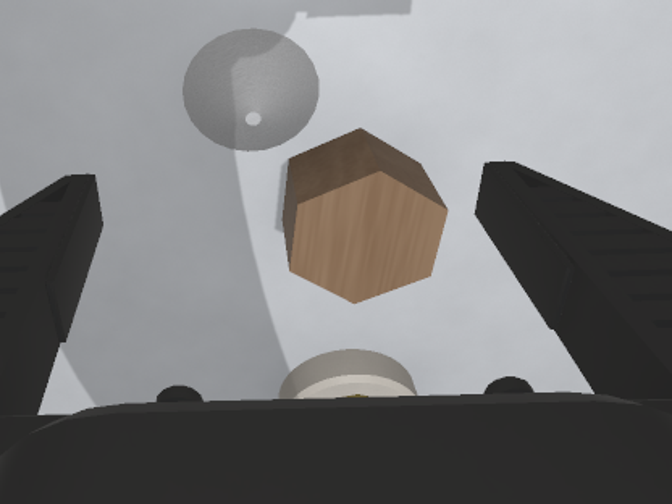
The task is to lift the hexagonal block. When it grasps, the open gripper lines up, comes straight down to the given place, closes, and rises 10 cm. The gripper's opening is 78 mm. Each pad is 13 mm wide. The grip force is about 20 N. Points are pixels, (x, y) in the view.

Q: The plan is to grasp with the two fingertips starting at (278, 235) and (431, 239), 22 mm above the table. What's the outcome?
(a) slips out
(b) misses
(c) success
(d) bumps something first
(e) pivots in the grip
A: c
